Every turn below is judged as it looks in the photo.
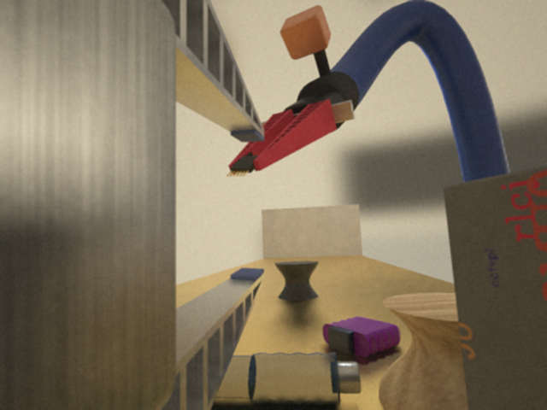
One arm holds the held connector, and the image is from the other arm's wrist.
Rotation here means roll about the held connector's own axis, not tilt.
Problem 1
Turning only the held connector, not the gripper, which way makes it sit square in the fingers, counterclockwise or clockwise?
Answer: Counterclockwise

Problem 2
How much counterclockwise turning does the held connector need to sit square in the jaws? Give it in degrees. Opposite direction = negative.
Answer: 9
